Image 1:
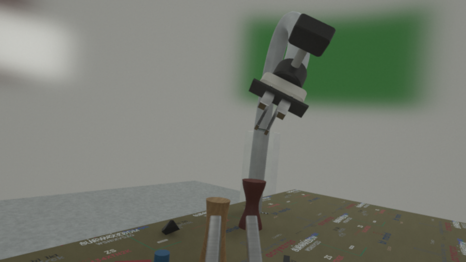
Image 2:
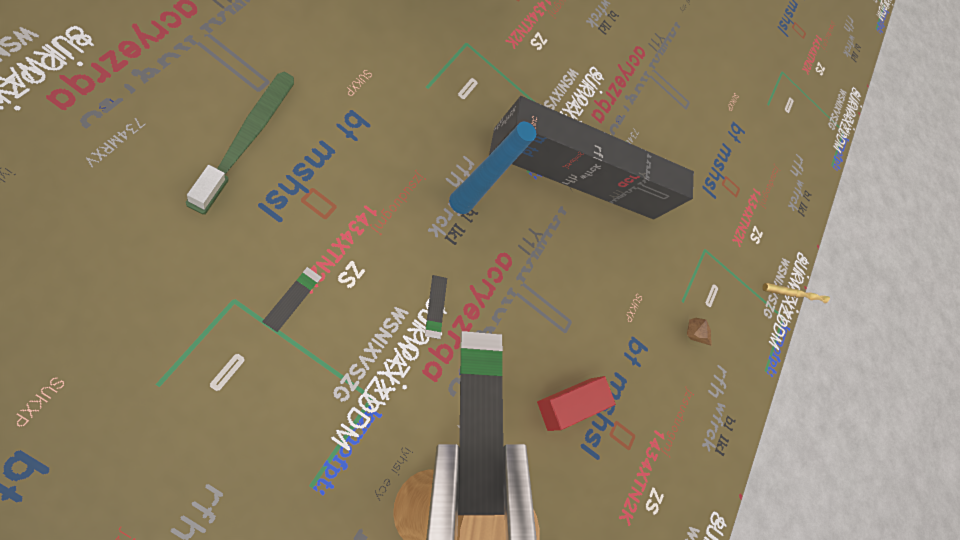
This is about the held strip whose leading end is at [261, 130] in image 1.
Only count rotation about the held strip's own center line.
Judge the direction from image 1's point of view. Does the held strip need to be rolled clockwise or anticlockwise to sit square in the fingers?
Clockwise
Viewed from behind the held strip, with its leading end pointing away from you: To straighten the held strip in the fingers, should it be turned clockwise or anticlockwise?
Anticlockwise
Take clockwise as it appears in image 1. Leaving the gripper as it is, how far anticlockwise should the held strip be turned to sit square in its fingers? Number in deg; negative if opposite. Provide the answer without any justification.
-17
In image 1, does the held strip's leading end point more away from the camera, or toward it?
Toward
